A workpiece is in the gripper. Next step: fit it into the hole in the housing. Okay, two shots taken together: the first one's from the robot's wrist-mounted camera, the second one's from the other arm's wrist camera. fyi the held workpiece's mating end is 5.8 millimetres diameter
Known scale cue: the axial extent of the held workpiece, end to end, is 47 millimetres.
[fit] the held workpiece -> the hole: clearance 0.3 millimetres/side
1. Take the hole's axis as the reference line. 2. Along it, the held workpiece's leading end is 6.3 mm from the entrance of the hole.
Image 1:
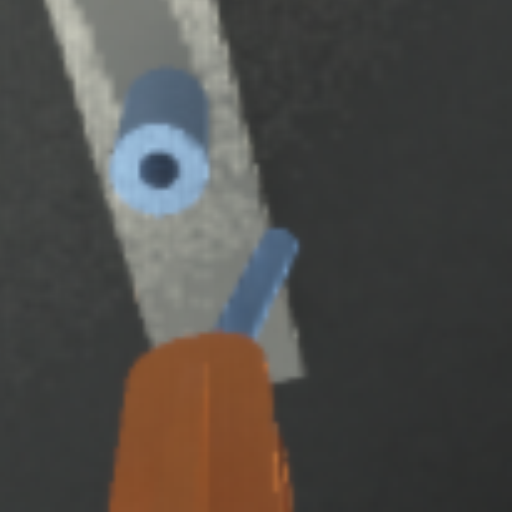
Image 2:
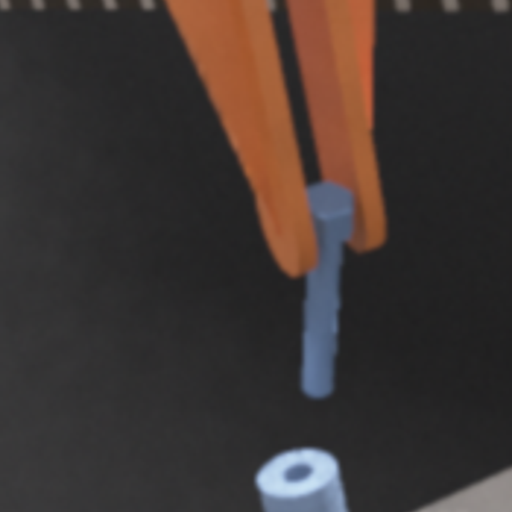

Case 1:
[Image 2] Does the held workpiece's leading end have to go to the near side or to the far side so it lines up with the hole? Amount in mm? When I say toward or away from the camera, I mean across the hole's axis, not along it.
Near side, 19.2 mm

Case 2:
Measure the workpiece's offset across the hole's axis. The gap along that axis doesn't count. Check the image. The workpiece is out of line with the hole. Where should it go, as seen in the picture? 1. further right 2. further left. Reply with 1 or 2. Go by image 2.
2

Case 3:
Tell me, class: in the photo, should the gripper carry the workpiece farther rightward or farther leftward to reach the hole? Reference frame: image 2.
It should carry it farther leftward.

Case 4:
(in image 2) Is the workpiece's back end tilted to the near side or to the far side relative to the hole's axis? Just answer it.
Near side

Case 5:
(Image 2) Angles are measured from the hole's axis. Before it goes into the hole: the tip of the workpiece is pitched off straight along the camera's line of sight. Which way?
Away from the lens
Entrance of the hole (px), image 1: [158, 170]
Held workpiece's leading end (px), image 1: [279, 243]
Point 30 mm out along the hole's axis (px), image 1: [148, 258]
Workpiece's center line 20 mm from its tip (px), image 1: [240, 322]
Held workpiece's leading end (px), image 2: [317, 386]
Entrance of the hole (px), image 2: [297, 473]
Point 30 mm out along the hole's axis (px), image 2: [264, 334]
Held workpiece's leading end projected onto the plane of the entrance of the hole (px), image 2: [323, 413]
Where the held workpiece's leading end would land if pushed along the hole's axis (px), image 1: [277, 226]
